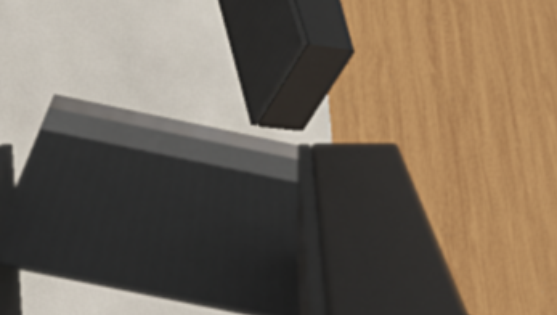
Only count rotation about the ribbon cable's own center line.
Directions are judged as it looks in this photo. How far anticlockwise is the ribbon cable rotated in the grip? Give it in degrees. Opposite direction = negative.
-13

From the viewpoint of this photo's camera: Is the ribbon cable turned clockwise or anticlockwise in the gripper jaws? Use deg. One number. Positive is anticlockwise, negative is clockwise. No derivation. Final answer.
-13
